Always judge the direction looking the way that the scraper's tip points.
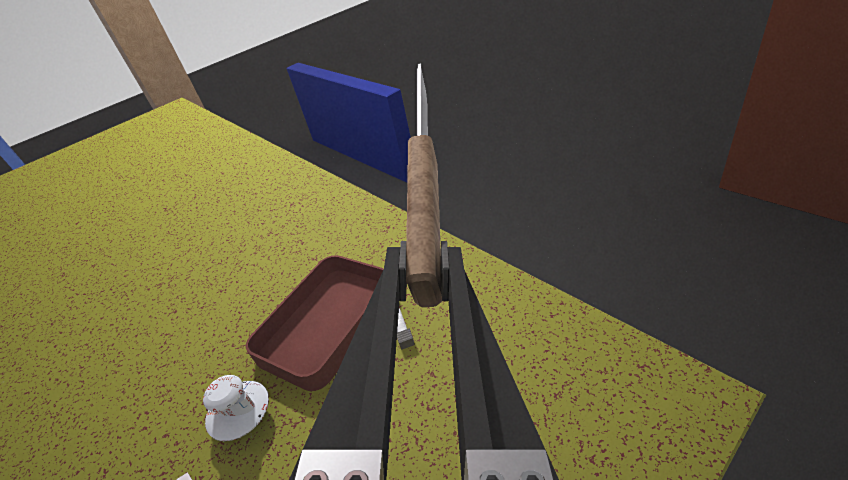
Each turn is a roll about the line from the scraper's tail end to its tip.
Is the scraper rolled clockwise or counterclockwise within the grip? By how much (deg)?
counterclockwise, 10 deg
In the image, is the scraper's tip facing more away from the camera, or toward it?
away
